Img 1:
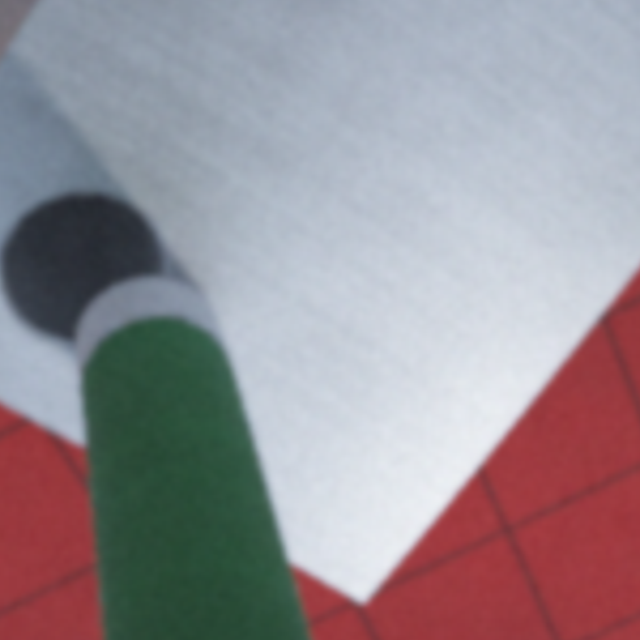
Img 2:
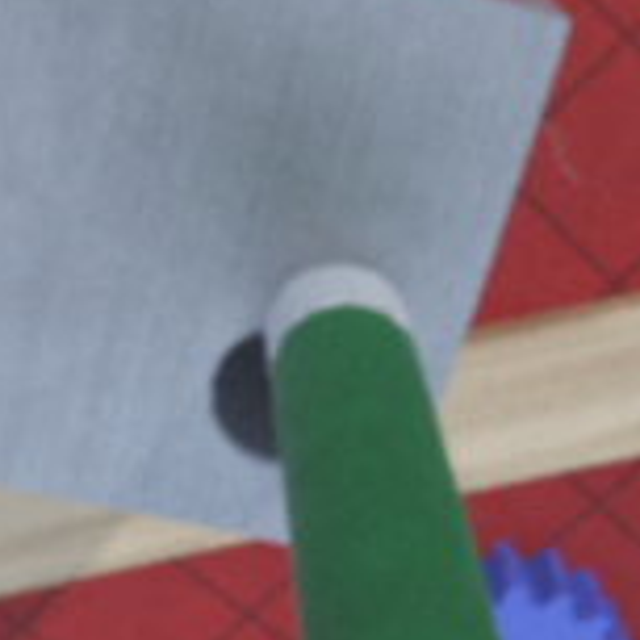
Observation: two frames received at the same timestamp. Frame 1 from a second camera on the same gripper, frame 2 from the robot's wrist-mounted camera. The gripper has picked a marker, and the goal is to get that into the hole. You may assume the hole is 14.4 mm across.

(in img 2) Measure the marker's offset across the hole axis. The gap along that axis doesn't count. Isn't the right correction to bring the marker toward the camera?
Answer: No

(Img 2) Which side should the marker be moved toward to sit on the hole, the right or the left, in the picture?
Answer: left

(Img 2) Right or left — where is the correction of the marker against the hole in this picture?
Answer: Left
